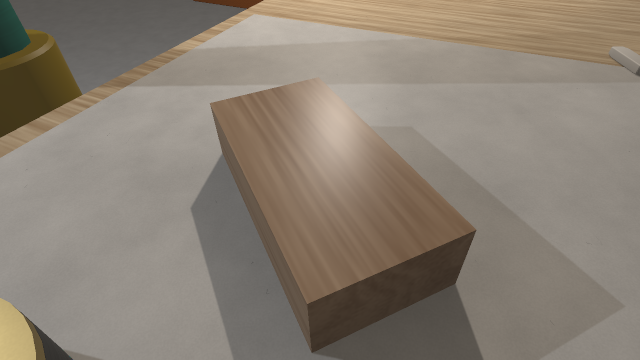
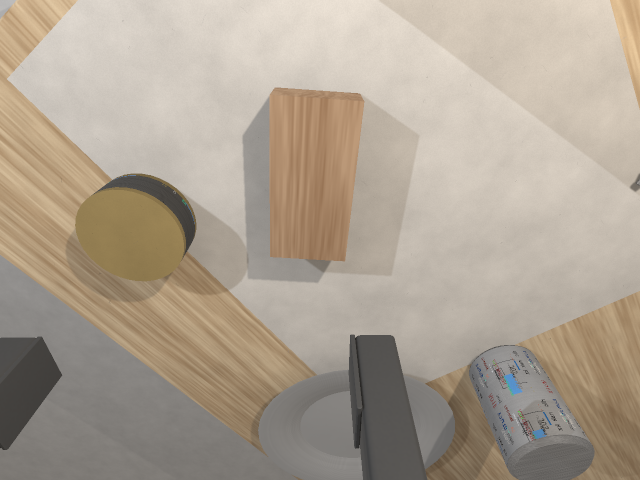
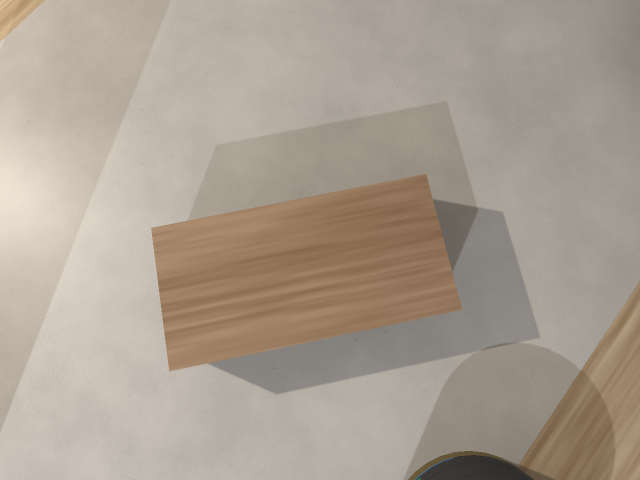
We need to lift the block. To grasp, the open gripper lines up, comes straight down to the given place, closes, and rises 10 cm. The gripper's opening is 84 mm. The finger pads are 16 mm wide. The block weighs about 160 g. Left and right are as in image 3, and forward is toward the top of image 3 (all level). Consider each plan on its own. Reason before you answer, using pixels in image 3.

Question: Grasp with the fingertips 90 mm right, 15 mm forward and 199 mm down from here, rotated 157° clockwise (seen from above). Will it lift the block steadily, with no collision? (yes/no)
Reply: Open fingertips: (399, 239) and (521, 381)
Their height above the table: 21 mm
Way in: a finger hits the block at (391, 243).
Answer: no

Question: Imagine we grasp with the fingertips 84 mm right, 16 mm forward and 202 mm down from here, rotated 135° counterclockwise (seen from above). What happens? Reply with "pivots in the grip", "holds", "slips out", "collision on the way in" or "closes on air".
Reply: Open fingertips: (403, 387) and (481, 231)
Their height above the table: 18 mm
Way in: clear.
The fingers overlap it by 15 mm from their tips.
They meet a corner or a slope.
That's too steep for friction to hold.
Answer: slips out

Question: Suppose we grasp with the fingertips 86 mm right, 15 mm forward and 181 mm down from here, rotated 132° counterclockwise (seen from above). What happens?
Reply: Open fingertips: (417, 399) and (512, 226)
Their height above the table: 39 mm
Way in: clear.
Between the pads: nothing. They close 6 mm short of it.
Answer: The fingers miss it, and close on air.

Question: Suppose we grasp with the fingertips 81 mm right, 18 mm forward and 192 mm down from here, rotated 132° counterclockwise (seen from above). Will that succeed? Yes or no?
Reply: Open fingertips: (396, 384) and (486, 223)
Their height above the table: 28 mm
Way in: clear.
The fingers overlap it by 5 mm from their tips.
They meet a corner or a slope.
That's too steep for friction to hold.
Answer: No

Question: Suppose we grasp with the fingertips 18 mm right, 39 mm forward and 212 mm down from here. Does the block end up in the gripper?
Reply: Open fingertips: (284, 186) and (328, 342)
Their height above the table: 8 mm
Way in: clear.
The fingers overlap it by 25 mm from their tips.
Width at the pads: 63 mm
Once gripped, the pads press on it head-on.
Weight: about 160 g
Center of mass: (305, 271), 2 mm horizontally from the middle of where it's gripped
The pads can hold that.
Answer: Yes

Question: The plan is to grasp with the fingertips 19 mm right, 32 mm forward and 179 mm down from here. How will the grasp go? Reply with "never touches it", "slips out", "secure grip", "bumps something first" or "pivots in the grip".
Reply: Open fingertips: (280, 176) and (333, 369)
Their height above the table: 41 mm
Way in: clear.
Between the pads: nothing. They close 8 mm short of it.
Answer: never touches it
